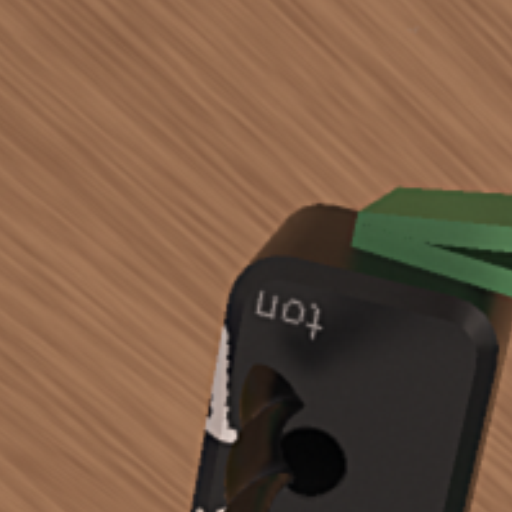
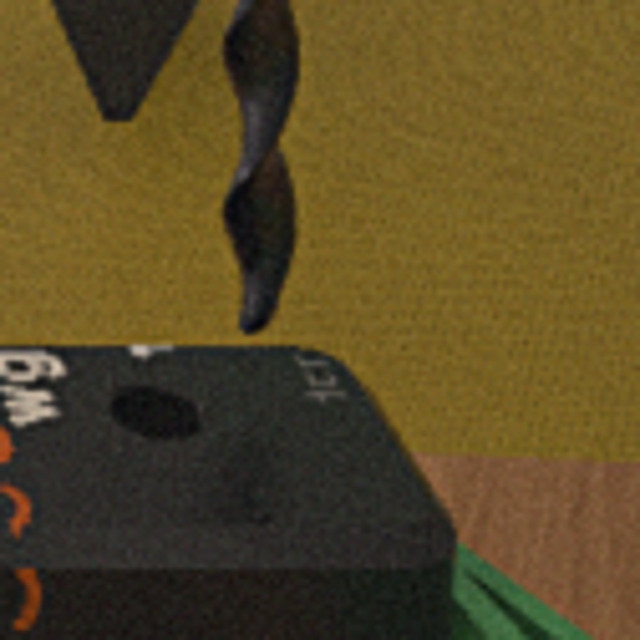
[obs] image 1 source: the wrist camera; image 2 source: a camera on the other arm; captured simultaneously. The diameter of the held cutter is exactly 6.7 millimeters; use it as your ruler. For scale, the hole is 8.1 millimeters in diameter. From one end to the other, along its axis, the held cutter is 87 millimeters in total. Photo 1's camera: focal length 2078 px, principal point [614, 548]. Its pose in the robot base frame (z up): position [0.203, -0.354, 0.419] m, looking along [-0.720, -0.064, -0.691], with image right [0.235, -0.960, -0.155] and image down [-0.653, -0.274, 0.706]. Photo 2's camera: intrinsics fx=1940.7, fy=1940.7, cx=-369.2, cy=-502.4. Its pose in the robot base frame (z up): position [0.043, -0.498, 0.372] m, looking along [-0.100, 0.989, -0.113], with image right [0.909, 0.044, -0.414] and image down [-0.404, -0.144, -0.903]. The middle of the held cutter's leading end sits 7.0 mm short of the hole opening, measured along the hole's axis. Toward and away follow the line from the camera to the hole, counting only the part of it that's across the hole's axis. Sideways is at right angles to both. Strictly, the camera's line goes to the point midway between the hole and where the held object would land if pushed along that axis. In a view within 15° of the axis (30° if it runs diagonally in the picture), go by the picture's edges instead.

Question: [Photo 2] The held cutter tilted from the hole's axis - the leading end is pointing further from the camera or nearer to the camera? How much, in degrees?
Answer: Further, 9 degrees
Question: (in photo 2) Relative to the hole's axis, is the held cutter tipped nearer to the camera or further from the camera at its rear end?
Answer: Nearer
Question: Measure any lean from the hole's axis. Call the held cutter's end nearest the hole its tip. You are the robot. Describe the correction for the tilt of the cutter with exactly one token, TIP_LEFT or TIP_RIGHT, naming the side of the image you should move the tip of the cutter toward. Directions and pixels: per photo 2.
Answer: TIP_LEFT
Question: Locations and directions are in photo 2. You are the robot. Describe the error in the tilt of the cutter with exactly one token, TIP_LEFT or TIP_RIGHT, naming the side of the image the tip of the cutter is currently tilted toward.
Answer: TIP_RIGHT
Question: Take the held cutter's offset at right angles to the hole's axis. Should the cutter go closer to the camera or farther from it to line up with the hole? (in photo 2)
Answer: Closer
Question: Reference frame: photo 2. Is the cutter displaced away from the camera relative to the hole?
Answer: Yes
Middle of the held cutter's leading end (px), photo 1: [275, 387]
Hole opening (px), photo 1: [308, 463]
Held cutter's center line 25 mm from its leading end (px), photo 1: [256, 493]
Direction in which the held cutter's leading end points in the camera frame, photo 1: [-0.07, -0.47, 0.88]
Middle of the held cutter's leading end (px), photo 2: [258, 312]
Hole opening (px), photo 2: [155, 409]
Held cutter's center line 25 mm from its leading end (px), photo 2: [260, 75]
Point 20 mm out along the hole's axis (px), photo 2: [164, 202]
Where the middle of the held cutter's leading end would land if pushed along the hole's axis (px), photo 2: [254, 382]
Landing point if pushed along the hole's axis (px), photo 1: [287, 367]
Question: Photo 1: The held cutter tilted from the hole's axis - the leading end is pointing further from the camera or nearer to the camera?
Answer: Nearer
